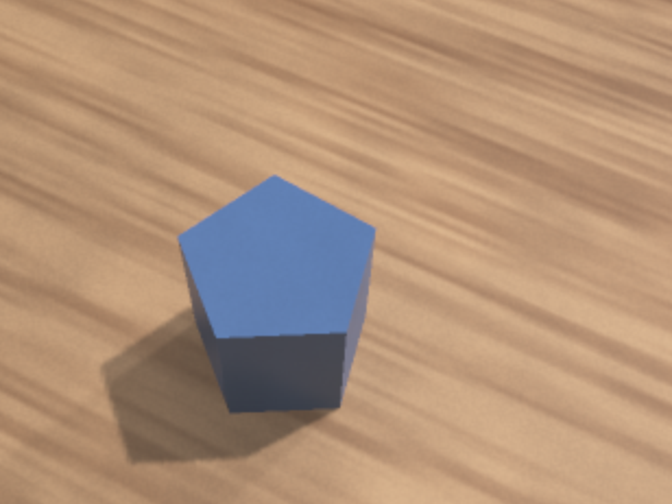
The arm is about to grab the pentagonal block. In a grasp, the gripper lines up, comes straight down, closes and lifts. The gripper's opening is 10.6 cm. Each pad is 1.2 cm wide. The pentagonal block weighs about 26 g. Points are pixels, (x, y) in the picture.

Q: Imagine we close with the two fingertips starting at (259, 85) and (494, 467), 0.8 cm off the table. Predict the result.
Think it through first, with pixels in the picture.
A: Way in: clear.
The fingers overlap it by 2.5 cm from their tips.
They meet a corner or a slope.
That's too steep for friction to hold.
Answer: It slips out as the fingers close.
